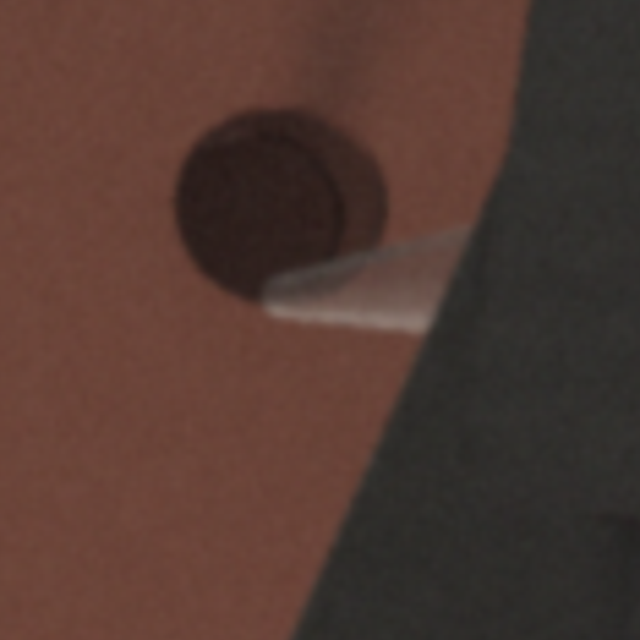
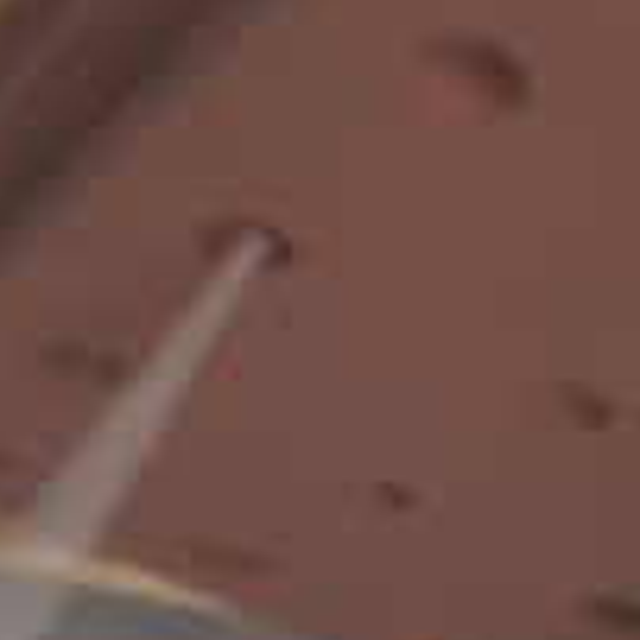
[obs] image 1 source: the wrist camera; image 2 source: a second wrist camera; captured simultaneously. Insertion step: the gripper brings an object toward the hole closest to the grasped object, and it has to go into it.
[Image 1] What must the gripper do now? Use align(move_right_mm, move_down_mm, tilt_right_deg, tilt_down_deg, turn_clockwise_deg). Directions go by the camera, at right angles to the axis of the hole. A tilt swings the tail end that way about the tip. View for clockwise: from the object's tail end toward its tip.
align(0.1, -4.3, -18, 2, 0)
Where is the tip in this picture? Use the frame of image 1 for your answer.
[280, 296]
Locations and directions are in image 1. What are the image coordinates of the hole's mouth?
[282, 203]
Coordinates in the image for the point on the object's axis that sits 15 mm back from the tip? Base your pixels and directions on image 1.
[412, 285]
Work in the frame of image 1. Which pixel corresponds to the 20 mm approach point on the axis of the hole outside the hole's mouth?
[306, 190]
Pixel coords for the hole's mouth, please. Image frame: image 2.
[244, 245]
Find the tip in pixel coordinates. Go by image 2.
[256, 239]
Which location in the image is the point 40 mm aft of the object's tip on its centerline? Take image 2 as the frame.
[16, 591]
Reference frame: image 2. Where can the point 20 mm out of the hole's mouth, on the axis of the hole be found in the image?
[200, 440]
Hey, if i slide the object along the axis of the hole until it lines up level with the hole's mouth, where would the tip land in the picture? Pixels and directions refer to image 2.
[259, 225]
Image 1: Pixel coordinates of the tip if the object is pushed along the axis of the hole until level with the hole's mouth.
[279, 296]
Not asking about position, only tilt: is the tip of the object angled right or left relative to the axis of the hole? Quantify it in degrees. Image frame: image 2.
Right, 18 deg
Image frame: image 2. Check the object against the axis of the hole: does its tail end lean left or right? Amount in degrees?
Left, 18 deg
